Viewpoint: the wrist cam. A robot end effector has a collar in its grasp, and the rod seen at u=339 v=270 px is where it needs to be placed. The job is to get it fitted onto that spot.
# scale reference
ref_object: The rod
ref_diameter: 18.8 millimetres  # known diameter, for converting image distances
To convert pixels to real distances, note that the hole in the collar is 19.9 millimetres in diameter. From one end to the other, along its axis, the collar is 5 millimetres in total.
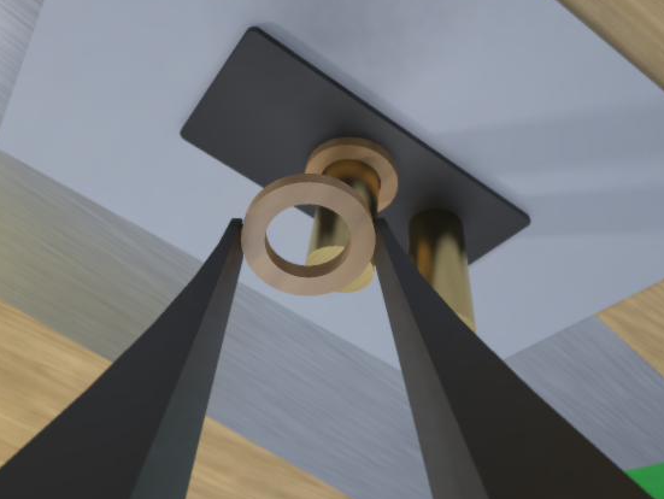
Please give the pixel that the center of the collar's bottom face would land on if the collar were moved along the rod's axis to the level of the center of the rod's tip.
(312, 208)
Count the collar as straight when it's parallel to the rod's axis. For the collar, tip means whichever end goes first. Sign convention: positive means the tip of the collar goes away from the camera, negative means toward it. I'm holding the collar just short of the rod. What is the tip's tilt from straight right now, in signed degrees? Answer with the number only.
14
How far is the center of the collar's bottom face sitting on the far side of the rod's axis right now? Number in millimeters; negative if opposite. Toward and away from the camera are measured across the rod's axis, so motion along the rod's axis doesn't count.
-21.2
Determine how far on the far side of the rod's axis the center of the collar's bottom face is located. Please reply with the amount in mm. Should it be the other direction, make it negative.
-21.2
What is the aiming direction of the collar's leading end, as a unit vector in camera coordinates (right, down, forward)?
[0.01, -0.41, 0.91]
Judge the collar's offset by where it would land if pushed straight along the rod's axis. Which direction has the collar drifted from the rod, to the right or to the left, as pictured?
It has drifted to the left.
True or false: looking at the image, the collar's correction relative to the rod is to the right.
True
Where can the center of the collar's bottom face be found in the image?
(308, 230)
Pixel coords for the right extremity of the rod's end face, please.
(373, 276)
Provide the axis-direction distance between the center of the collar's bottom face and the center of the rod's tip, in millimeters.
7.9 mm
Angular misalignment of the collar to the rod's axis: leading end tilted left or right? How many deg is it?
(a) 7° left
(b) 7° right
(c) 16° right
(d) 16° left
a
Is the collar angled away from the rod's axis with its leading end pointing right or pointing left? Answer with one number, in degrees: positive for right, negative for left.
-7
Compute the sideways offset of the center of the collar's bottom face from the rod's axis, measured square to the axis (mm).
23.1 mm
